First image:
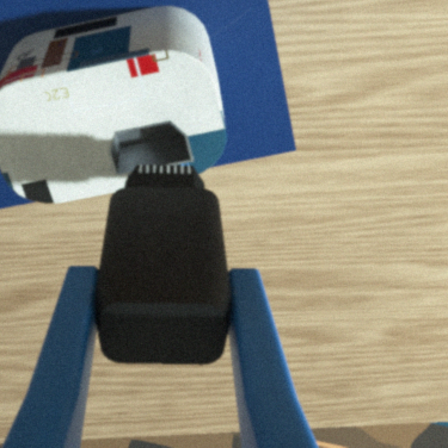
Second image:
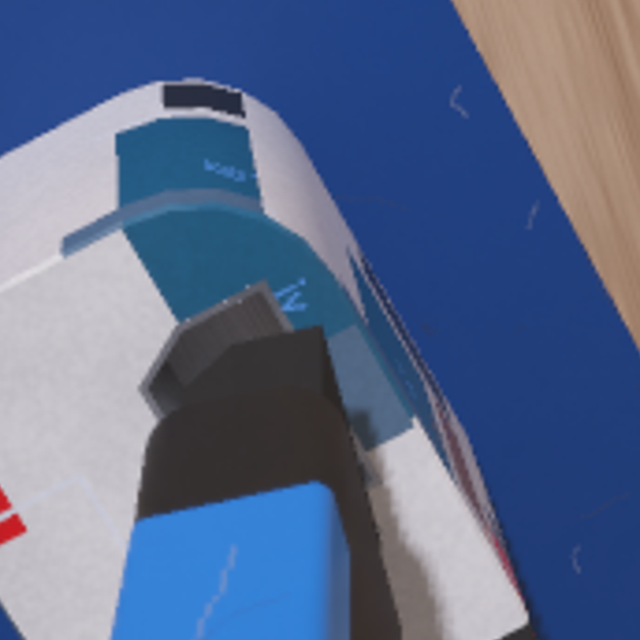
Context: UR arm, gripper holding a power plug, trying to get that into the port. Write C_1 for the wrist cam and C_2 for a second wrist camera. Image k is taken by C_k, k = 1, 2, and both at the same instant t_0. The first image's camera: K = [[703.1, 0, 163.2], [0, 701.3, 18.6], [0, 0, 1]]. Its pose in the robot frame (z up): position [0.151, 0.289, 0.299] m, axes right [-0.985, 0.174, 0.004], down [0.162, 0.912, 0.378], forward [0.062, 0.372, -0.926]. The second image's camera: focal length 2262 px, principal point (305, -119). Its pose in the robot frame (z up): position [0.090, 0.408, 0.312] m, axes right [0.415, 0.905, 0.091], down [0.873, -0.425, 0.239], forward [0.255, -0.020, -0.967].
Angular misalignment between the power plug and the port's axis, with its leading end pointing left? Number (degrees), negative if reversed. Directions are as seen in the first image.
-1
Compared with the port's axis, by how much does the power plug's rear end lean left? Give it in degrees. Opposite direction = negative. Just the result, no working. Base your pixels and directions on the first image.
+1
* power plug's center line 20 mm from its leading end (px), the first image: (163, 235)
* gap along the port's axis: 13.0 mm
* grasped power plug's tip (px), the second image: (278, 449)
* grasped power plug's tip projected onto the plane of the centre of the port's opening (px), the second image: (265, 369)
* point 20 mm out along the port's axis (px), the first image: (147, 196)
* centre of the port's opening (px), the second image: (252, 420)
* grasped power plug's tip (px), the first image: (164, 185)
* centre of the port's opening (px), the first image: (148, 147)
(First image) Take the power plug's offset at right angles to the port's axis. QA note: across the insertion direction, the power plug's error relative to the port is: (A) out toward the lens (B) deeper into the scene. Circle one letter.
B
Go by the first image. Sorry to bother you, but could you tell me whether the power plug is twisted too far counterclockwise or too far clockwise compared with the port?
Clockwise
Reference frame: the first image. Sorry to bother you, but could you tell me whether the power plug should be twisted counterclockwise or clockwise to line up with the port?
Counterclockwise
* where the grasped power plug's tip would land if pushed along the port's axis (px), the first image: (164, 154)
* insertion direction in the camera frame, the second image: [-0.09, -0.24, 0.97]
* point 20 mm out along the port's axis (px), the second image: (272, 553)
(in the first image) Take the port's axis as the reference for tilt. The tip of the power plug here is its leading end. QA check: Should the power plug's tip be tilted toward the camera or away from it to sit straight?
The tip should be tilted 6° toward the camera.
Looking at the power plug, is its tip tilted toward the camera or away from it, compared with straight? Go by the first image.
away
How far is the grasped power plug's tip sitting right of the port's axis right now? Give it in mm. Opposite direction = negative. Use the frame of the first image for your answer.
+3.9
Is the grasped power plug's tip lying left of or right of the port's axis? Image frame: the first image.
right
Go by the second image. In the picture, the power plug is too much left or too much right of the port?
Too much right
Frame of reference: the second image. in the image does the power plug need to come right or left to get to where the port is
left
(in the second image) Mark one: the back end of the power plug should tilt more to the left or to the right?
right
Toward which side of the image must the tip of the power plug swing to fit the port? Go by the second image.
Left
